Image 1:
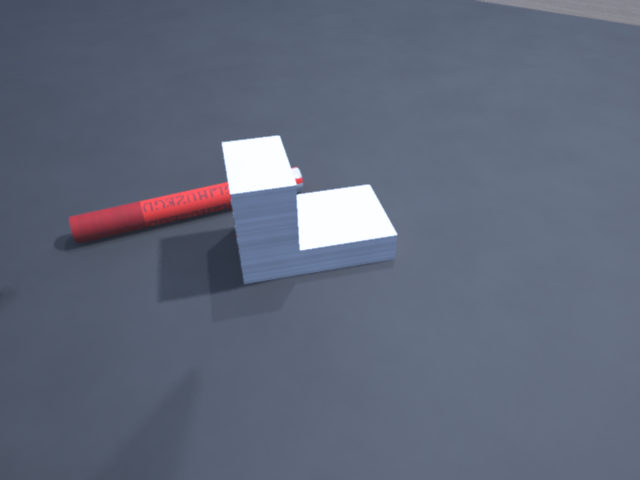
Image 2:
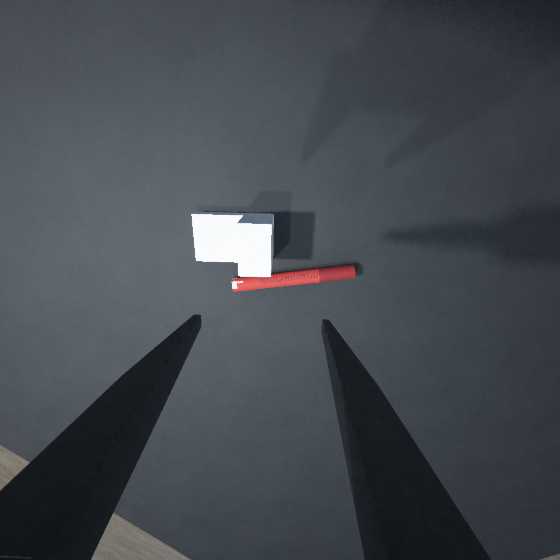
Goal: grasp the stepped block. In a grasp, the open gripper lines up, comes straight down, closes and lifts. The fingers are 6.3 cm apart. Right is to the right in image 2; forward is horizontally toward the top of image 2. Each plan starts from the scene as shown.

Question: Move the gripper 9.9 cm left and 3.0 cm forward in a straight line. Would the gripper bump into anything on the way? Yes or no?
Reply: No

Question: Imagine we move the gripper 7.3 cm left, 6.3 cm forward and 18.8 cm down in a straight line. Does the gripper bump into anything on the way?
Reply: Yes.

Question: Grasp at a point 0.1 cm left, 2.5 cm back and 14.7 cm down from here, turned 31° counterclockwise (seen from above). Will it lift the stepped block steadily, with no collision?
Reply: No

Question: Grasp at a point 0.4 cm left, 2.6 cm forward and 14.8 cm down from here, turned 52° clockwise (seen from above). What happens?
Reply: It slips out as the fingers close.

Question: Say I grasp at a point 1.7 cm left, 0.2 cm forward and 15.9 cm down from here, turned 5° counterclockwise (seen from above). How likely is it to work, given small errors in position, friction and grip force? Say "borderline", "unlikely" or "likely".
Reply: likely

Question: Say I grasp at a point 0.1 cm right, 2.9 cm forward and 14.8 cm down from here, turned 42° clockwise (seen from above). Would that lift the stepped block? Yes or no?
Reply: No

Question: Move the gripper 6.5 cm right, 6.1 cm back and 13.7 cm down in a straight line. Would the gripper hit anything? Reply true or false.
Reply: false

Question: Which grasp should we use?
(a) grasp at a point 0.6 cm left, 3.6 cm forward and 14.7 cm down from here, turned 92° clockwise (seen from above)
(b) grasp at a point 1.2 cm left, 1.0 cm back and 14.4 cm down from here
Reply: (b)

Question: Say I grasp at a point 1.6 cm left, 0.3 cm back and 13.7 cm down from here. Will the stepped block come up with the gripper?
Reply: Yes

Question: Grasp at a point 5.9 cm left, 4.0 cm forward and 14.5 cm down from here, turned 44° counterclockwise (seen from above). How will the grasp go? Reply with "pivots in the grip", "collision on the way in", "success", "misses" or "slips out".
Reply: misses
